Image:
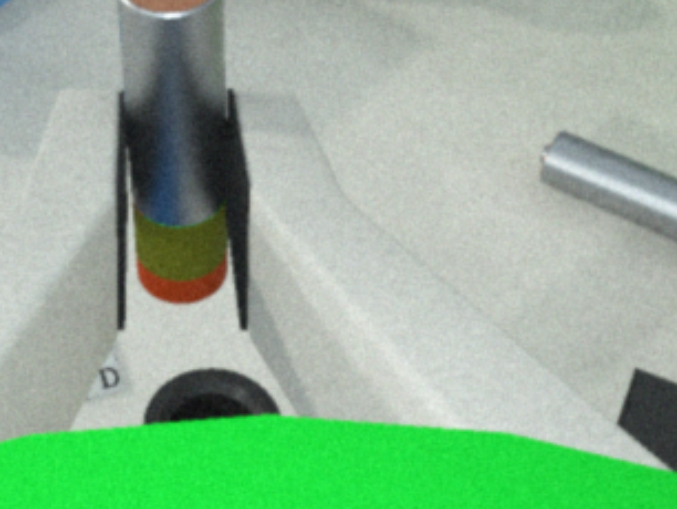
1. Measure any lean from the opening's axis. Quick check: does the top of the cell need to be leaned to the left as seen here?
No.

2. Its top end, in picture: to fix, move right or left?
right

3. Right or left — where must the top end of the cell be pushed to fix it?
It must be pushed to the right.

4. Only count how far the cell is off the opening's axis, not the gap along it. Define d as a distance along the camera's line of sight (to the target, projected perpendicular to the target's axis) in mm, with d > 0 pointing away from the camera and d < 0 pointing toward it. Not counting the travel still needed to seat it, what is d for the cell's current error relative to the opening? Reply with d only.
2.7

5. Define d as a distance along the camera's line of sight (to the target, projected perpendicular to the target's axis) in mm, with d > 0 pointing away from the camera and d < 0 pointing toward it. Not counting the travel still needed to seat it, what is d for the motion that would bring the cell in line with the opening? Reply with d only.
-2.7

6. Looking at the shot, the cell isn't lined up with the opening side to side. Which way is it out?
Left

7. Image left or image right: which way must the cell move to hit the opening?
Image right
